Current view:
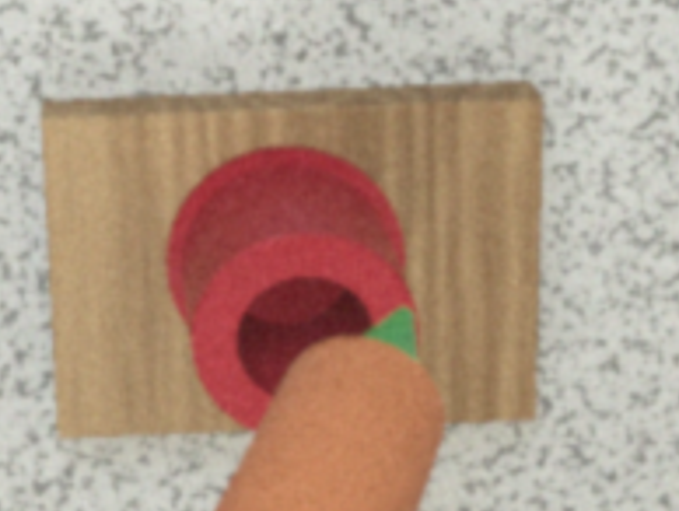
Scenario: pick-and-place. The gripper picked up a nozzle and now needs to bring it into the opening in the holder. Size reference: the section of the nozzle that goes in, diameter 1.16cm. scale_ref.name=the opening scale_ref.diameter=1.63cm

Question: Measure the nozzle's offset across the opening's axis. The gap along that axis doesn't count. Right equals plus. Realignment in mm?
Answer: -11.5 mm
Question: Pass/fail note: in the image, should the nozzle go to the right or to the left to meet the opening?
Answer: To the left
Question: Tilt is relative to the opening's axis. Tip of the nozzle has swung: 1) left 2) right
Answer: 2
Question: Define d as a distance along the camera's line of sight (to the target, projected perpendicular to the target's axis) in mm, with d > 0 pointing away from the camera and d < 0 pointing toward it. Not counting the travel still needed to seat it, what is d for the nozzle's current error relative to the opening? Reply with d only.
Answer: -3.9
